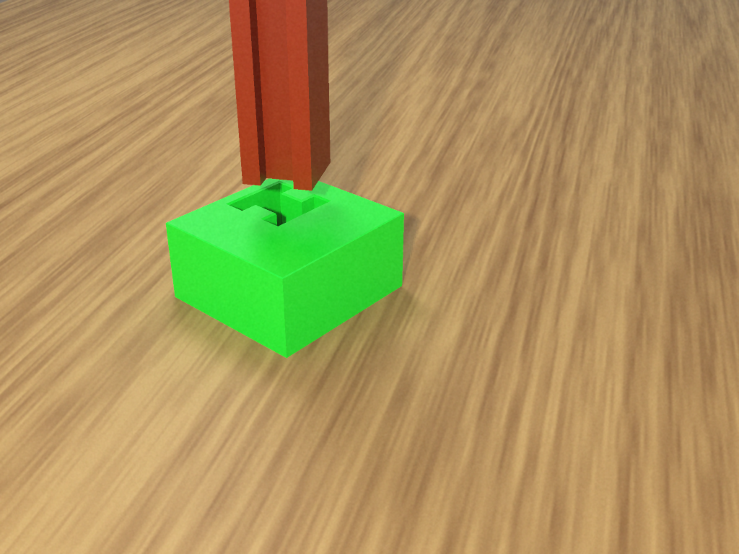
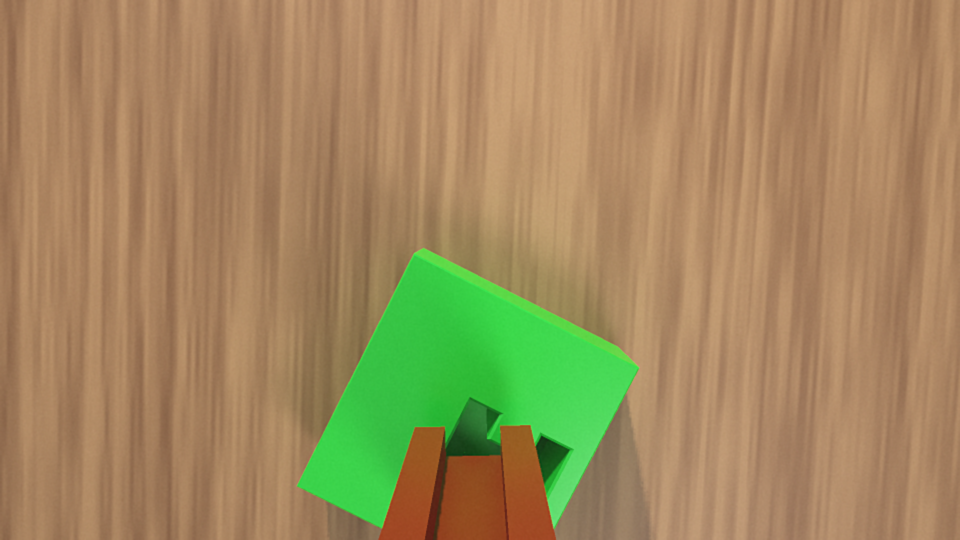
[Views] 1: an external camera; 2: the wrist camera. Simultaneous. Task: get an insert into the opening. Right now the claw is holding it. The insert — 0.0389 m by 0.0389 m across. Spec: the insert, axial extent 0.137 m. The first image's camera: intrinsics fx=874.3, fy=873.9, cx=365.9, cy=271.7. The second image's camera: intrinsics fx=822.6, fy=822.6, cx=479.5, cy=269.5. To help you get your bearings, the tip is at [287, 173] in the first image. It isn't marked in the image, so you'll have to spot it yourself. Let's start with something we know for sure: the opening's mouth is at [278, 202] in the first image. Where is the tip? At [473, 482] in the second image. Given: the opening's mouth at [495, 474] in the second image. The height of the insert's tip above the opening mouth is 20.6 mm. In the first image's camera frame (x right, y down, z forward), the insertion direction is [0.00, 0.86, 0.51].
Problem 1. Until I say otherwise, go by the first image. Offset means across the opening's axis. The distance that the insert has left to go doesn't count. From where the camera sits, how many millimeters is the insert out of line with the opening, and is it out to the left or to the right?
5.8 mm, to the right

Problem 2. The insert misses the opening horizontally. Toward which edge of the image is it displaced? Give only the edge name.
right

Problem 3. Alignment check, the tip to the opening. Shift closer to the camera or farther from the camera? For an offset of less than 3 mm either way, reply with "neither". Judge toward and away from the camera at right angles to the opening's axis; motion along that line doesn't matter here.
farther

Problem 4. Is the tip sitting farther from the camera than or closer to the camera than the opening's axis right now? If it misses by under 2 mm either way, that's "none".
closer

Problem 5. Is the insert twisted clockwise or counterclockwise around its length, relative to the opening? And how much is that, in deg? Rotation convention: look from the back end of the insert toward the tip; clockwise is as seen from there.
28° counterclockwise

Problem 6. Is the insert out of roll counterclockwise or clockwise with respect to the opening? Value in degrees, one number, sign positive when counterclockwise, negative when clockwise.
28
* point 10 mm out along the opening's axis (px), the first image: [277, 186]
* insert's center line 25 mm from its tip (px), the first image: [285, 130]
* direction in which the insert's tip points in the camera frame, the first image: [0.00, 0.86, 0.51]
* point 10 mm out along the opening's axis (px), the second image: [495, 483]
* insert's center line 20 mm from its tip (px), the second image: [473, 503]
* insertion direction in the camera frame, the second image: [0.00, -0.07, 1.00]
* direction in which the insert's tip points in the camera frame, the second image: [0.00, -0.07, 1.00]
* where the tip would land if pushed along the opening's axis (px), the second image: [474, 464]
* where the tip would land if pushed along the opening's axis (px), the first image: [289, 206]
